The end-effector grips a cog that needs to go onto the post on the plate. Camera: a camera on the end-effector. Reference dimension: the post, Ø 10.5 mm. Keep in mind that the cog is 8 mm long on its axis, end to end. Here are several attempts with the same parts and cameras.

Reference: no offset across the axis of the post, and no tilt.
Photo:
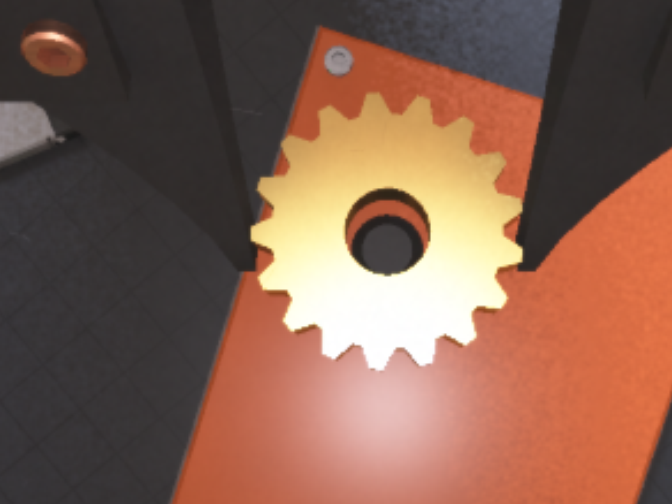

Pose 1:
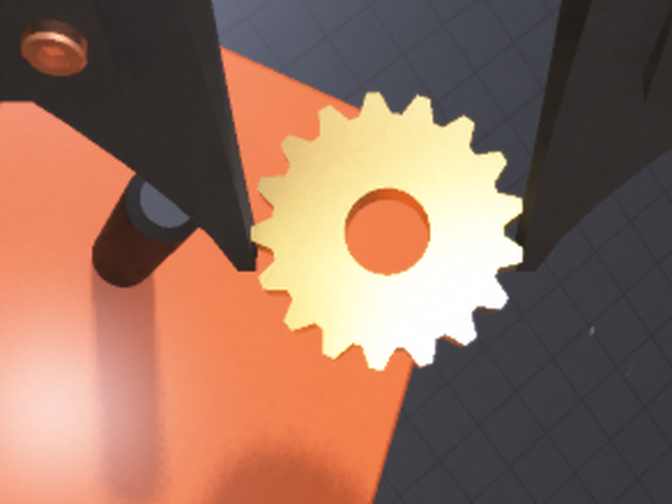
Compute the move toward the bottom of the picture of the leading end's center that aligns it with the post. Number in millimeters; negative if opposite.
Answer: -4.7
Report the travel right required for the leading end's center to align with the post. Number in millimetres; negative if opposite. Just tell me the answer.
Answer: -28.3
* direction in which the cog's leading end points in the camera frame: [0.00, -0.06, 1.00]

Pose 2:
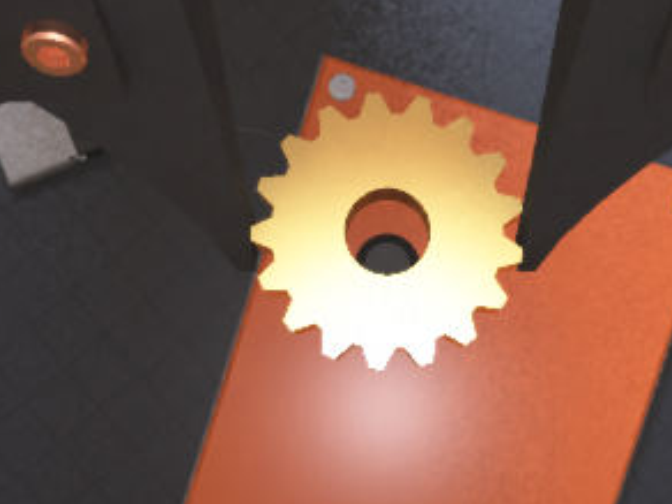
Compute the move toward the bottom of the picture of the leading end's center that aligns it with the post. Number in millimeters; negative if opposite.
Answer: 0.1
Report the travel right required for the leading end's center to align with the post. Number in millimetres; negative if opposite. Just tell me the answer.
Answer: 0.0
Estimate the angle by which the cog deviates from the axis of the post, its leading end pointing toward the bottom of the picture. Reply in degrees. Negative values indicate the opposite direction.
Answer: 0
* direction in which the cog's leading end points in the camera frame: [0.00, -0.06, 1.00]

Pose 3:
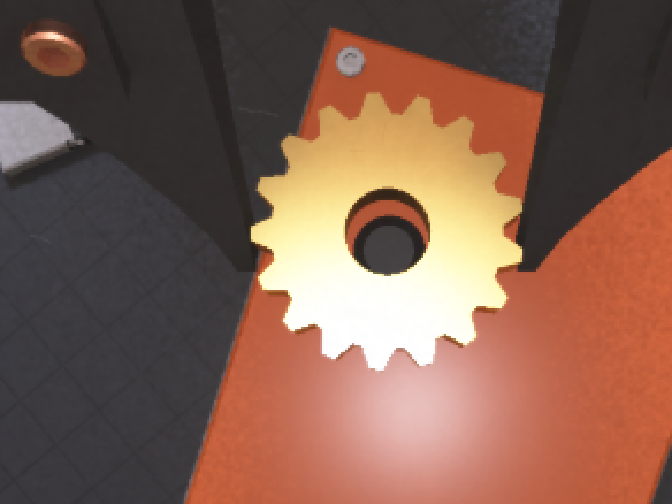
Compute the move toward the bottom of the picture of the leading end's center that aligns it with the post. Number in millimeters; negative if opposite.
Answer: 0.1
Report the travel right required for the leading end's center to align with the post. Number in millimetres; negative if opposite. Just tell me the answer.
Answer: -0.1
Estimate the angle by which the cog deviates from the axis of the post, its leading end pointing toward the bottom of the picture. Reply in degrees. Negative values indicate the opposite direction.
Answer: 0
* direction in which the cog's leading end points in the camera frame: [0.00, -0.06, 1.00]

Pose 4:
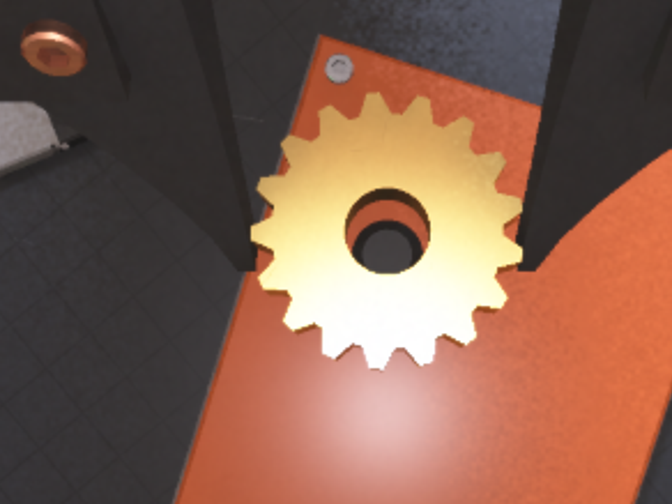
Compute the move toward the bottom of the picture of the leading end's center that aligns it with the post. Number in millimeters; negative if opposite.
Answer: 0.2
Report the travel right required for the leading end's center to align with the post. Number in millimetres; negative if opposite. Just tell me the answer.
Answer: 0.0
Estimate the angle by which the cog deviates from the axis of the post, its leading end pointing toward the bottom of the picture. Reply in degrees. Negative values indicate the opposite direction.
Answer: 0
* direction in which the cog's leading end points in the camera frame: [0.00, -0.05, 1.00]

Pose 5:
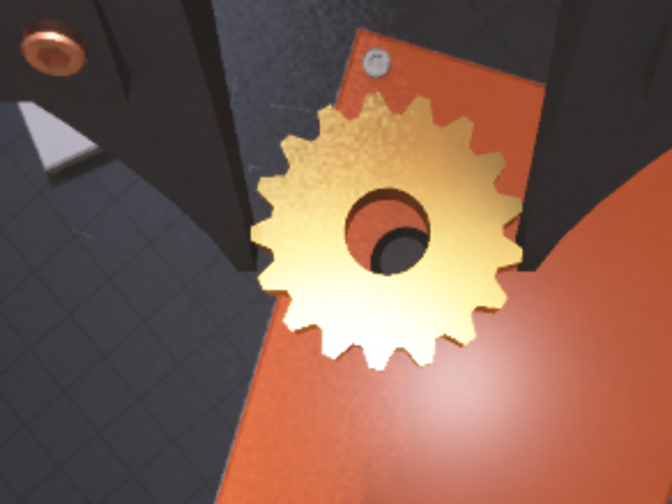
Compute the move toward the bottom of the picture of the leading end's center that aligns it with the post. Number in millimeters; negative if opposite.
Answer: 1.5
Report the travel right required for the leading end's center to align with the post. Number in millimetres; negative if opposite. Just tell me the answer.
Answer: 1.4
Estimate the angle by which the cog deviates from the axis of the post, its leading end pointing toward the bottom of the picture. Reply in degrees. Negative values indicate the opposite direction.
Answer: 2
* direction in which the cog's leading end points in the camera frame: [0.00, -0.06, 1.00]

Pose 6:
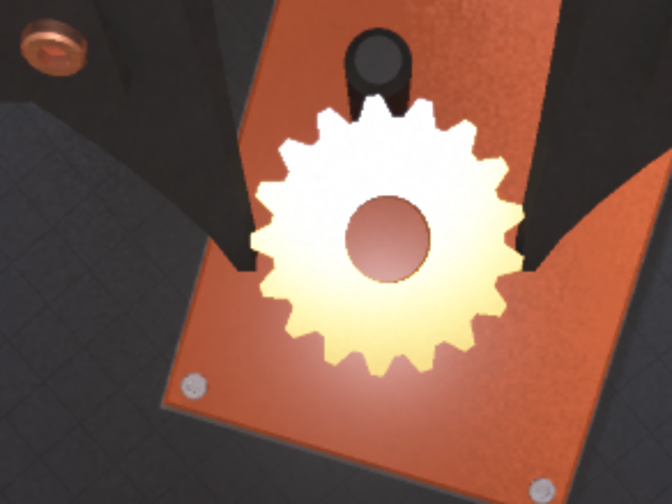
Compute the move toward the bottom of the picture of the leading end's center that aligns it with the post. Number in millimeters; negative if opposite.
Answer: -29.7
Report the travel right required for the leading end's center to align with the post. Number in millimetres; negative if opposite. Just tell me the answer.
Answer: -1.2
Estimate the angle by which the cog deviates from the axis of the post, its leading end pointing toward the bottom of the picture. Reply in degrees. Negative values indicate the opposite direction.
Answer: -6
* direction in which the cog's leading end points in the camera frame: [-0.02, -0.20, 0.98]

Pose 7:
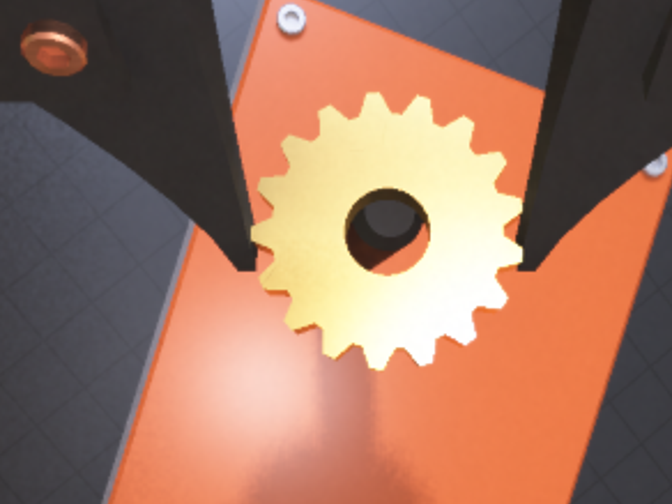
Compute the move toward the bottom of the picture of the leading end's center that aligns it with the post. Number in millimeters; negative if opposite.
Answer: -5.0
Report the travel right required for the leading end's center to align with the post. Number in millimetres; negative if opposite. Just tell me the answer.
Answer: 1.5
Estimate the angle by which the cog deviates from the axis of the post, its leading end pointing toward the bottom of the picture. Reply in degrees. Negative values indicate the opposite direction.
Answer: 1
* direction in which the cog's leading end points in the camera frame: [0.00, -0.06, 1.00]
